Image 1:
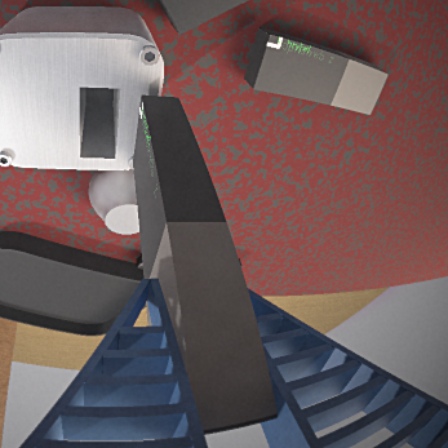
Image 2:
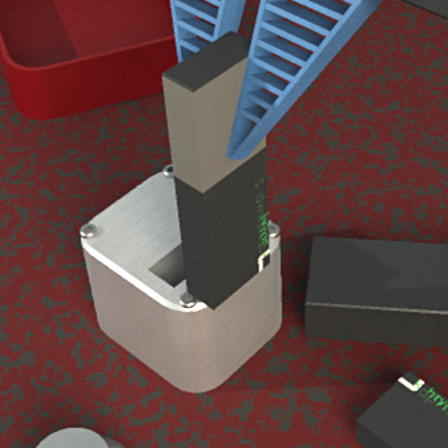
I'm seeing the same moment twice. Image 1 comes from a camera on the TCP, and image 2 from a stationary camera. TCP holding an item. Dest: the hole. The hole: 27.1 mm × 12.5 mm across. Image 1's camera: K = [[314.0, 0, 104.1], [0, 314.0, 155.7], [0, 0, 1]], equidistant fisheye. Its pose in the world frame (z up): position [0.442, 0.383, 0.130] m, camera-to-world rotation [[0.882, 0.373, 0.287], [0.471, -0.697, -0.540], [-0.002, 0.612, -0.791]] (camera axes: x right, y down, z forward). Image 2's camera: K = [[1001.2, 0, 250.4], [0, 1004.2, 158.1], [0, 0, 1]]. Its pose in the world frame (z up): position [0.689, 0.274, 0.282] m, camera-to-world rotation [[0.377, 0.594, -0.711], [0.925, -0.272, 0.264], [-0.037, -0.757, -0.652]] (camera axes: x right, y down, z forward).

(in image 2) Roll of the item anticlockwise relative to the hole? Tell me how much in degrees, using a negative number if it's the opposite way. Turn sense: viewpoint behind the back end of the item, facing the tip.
-1
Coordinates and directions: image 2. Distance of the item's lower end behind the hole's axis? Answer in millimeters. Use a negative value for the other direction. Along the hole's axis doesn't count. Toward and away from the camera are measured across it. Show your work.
Image 2: tip at (229,277), hole at (190,255)
Image 1: tip at (154,131), hole at (98,125)
Let g be the gap along the axis, d the offset away from image 2's camera, and s the offset to the right in image 2
s ≈ 12.0 mm
In image 2 it looks -8.5 mm out along the axis: 0.7 g + 0.72 d - 0.02 s = -8.5
In image 1 it looks 1.4 mm out along the axis: 0.53 g - 0.57 d - 0.62 s = 1.4
Solving: g = 2.1 mm, d = -13.5 mm
Answer: -13.5
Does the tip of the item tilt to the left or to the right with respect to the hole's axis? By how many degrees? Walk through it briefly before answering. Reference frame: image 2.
Tip at (229,277)
50 mm back along its center line: (220,158)
If it were straight, that would be at (220,158)
The difference has a component of 0.0 px to the left
At about 3.49 px/mm, that's 0.0 / 3.49 = 0.0 mm
Its back end leans asin(0.0 / 50) = 0° that way
Answer: 0°
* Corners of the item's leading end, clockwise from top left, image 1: (141,94), (178,97), (165,163), (132,162)
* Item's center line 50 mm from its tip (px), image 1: (181,265)
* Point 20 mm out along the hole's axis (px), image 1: (97,164)
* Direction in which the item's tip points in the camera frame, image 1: [0.00, -0.61, 0.79]
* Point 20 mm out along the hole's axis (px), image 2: (185,211)
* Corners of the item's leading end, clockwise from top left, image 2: (187,292), (243,246), (270,263), (213,310)
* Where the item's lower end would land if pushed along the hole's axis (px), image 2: (229,282)
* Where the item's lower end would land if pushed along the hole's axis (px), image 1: (153,128)
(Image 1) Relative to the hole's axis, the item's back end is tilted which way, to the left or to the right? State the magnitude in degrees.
0°
